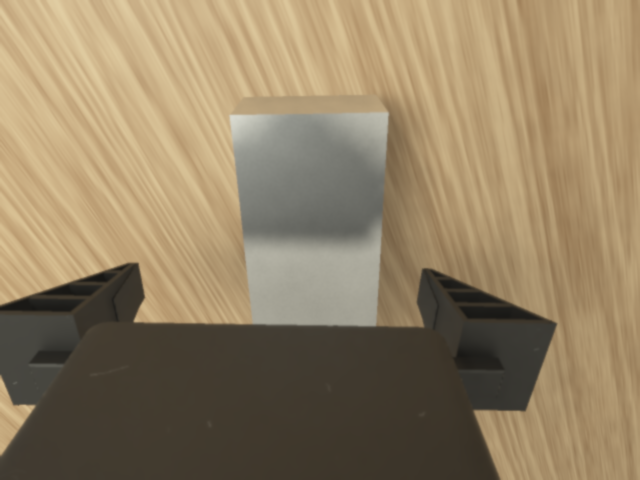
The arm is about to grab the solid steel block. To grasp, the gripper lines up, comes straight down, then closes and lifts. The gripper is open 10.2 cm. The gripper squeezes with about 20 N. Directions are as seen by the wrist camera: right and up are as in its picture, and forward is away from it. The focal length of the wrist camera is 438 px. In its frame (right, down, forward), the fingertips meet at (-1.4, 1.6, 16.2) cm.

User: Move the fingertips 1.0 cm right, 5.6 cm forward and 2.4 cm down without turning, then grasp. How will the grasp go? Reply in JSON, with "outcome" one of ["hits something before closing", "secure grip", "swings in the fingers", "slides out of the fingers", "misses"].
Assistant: {"outcome": "swings in the fingers"}
